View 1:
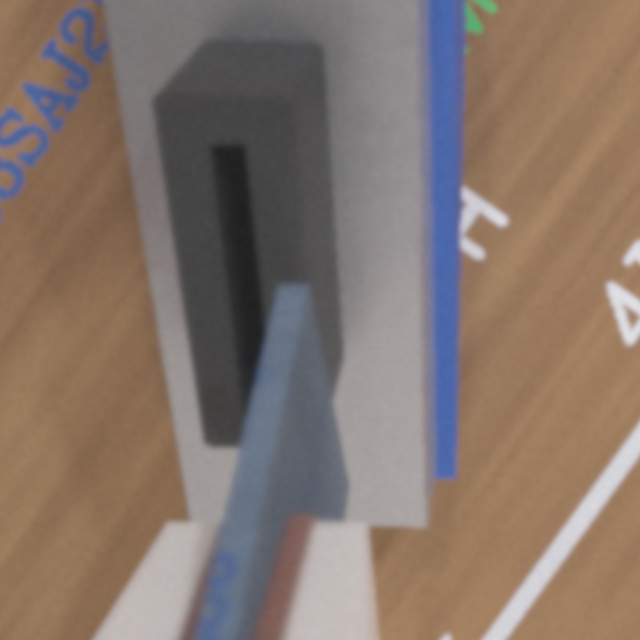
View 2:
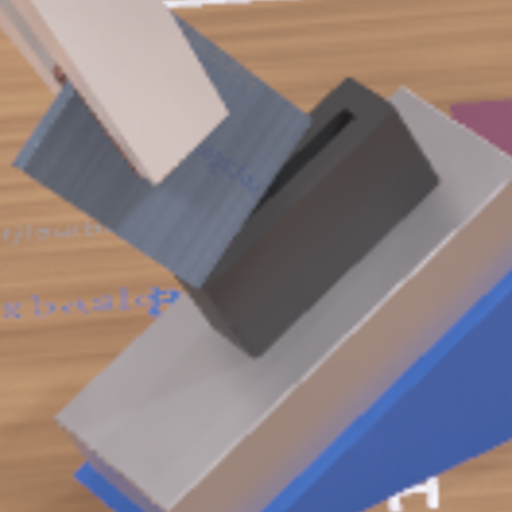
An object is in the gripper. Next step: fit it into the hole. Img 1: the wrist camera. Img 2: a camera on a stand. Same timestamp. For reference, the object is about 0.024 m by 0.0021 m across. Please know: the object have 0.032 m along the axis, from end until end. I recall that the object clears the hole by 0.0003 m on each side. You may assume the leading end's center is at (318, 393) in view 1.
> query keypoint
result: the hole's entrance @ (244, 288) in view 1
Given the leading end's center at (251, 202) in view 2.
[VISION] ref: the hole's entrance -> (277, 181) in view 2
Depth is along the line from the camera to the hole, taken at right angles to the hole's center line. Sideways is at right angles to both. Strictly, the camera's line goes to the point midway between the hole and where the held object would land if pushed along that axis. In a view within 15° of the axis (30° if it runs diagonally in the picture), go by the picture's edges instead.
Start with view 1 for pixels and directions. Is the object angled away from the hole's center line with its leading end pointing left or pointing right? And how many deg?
left, 6°
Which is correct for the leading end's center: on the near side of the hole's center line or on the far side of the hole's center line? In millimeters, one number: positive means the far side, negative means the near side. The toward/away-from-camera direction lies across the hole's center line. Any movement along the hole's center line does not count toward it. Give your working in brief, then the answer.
View 1: leading end at (318, 393), hole at (244, 288)
View 2: leading end at (251, 202), hole at (277, 181)
Let g be the gap along the axis, d the offset away from view 1's camera, and s the offset to the right in view 1
s ≈ 8.2 mm
In view 1 it looks 5.2 mm out along the axis: 0.54 g + 0.84 d - 0.07 s = 5.2
In view 2 it looks -0.3 mm out along the axis: 0.76 g + 0.09 d - 0.64 s = -0.3
Solving: g = 6.2 mm, d = 2.9 mm
So: 2.9
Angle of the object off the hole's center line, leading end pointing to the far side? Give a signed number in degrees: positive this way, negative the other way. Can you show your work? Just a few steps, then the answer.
If it were straight, the object would be seen about 36° from end-on
It's seen about 51° from end-on
Its tail end leans 51 - 36 = 15° to the far side, so its leading end points to the near side
So: -15
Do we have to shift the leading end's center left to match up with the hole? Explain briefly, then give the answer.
Leading end at (318, 393), hole at (244, 288)
Gap along the axis ≈ 6.3 mm
Pushed straight in, it lands at (331, 349)
Its miss has a component of 102.6 px right
Scale that way ≈ 12.53 px/mm
Offset = 102.6 / 12.53 = 8.2 mm
So: yes
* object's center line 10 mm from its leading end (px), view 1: (298, 500)
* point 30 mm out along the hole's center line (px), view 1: (124, 548)
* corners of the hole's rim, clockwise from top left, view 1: (209, 144), (245, 145), (274, 413), (243, 413)
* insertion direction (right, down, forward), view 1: [-0.01, -0.51, 0.86]
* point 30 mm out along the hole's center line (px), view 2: (163, 13)
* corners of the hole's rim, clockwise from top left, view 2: (197, 247), (344, 108), (356, 116), (210, 256)
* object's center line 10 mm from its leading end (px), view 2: (198, 164)
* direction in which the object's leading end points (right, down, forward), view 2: [0.54, 0.33, 0.77]
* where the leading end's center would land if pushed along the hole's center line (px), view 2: (274, 235)
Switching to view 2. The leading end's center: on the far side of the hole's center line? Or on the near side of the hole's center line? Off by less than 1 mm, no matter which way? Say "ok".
near side
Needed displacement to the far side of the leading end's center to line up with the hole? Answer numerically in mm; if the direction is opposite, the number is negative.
7.7
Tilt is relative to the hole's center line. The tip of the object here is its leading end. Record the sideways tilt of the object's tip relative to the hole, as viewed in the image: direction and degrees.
Right, 15°
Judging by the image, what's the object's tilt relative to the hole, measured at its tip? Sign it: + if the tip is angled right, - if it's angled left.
15°
